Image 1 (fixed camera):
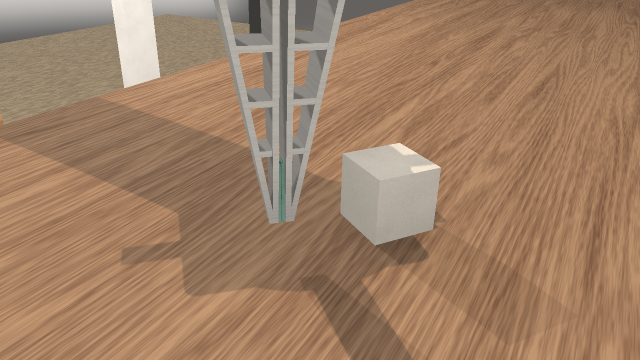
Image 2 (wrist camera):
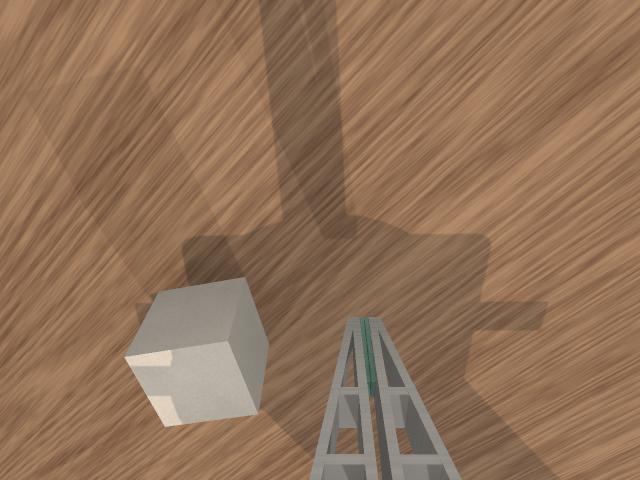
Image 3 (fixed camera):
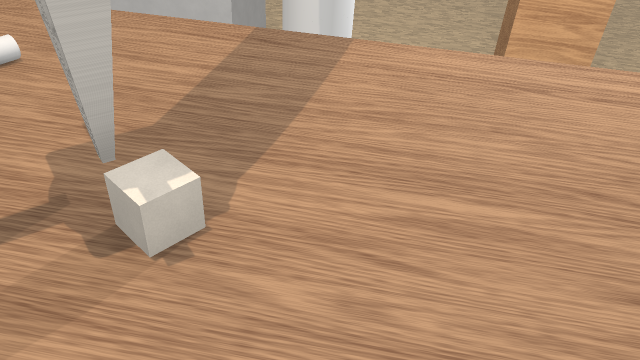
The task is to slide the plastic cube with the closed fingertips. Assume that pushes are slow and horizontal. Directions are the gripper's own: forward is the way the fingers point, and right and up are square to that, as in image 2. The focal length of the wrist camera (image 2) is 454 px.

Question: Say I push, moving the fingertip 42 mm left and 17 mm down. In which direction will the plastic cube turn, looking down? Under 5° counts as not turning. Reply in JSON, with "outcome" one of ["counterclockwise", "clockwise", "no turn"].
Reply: {"outcome": "clockwise"}

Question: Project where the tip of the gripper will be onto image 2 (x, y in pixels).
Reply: (224, 369)

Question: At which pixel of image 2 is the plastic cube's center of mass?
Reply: (206, 349)

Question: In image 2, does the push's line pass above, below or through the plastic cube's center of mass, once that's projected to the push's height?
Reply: Below it

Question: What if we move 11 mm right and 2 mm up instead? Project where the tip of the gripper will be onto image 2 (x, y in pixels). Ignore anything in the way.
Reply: (401, 319)

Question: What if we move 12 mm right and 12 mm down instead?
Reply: (401, 357)

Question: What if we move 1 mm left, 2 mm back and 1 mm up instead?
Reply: (360, 327)
